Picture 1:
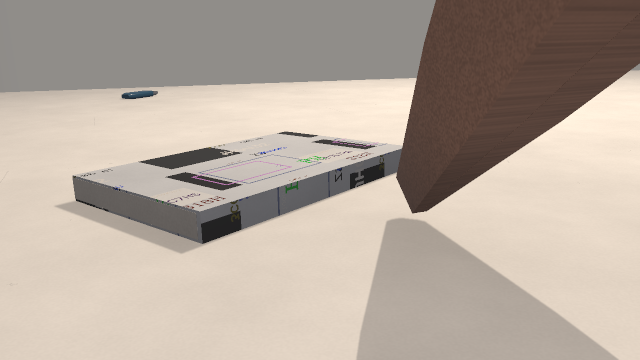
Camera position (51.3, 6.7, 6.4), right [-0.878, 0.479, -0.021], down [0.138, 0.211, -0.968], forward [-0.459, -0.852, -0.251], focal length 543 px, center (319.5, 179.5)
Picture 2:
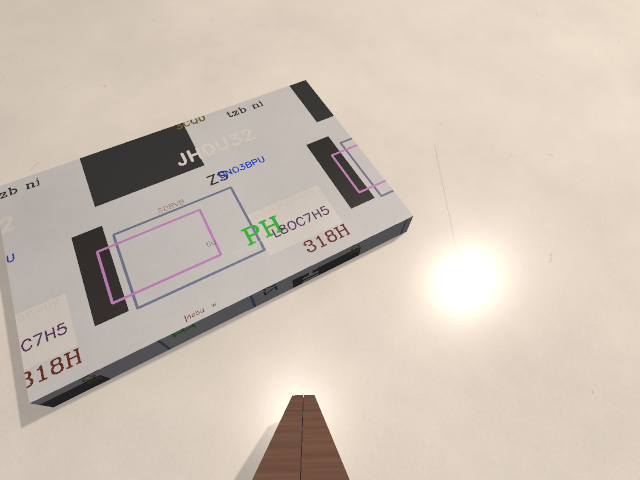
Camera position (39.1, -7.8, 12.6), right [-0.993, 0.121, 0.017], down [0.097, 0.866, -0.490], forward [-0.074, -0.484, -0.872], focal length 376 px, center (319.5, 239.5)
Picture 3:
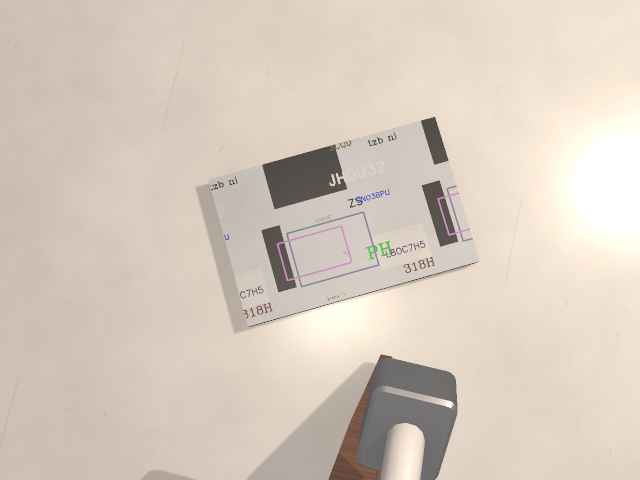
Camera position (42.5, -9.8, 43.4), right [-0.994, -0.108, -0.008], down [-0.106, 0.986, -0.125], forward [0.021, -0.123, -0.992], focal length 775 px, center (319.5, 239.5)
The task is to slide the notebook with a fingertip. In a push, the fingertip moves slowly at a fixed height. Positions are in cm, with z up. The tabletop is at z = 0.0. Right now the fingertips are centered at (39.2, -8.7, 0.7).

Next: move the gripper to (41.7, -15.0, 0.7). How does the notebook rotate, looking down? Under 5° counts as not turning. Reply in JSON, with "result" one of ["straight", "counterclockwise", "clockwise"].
{"result": "straight"}

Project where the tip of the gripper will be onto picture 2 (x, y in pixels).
(218, 235)

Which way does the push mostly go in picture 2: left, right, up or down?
up

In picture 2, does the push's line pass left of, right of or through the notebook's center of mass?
Through it
